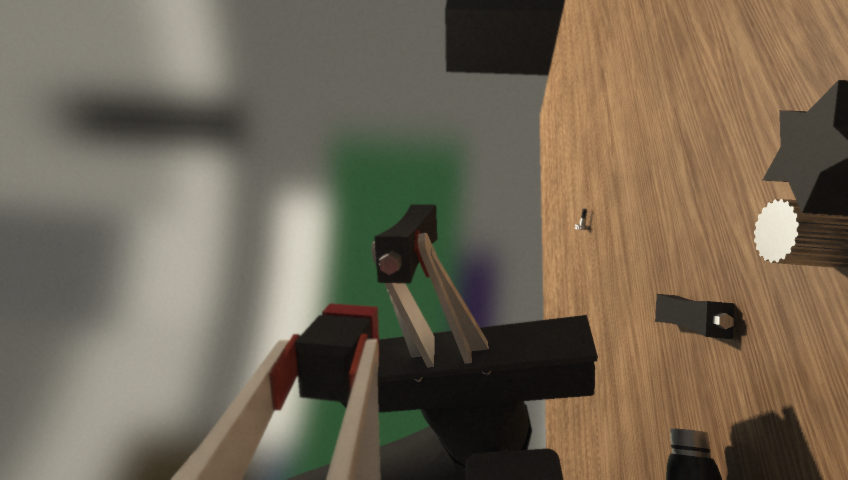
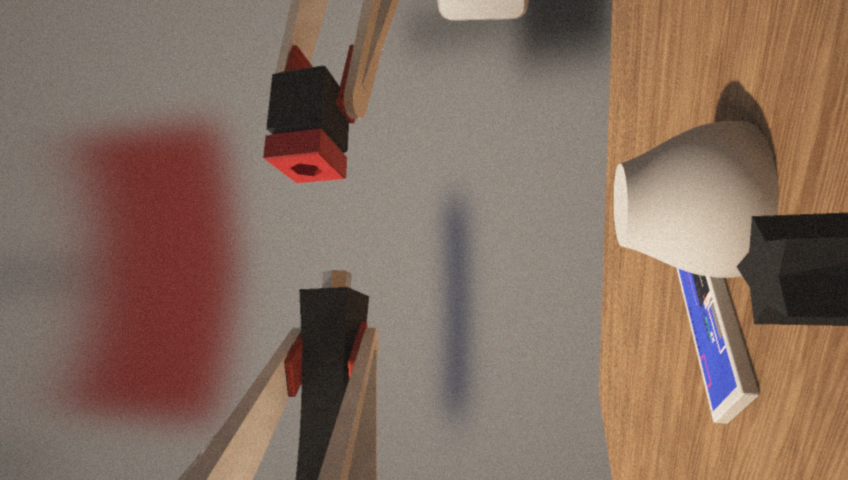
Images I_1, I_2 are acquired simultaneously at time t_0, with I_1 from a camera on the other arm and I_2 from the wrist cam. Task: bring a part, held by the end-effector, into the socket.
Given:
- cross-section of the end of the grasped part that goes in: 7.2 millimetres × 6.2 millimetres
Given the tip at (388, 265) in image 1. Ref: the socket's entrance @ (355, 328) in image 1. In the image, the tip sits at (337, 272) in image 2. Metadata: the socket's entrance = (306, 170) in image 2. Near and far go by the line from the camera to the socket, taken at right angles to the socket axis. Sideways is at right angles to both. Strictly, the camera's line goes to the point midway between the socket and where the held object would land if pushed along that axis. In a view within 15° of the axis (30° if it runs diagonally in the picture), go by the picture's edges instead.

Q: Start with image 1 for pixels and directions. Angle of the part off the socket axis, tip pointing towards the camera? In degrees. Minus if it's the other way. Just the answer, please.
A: -1.0

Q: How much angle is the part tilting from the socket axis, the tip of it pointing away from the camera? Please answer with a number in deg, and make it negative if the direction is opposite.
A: 1.0

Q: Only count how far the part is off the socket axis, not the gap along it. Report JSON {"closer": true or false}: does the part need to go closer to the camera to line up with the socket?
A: {"closer": false}

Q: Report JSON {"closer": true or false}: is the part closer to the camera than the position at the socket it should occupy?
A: {"closer": true}

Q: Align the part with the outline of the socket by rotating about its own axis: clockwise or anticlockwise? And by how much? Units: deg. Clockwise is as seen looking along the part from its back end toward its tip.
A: Anticlockwise, 2.6°

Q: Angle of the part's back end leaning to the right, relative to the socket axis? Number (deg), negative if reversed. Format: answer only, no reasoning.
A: 1.2
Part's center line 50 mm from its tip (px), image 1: (419, 227)
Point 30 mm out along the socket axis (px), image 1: (382, 289)
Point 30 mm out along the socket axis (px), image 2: (296, 293)
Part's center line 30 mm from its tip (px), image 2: (333, 399)
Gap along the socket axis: 23 mm
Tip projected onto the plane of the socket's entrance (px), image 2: (342, 186)
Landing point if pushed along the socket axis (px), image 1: (368, 292)

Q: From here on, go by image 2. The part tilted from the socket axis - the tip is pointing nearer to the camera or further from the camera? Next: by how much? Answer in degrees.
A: Further, 0.6°

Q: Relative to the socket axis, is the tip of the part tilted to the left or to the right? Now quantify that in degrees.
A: Left, 1.4°
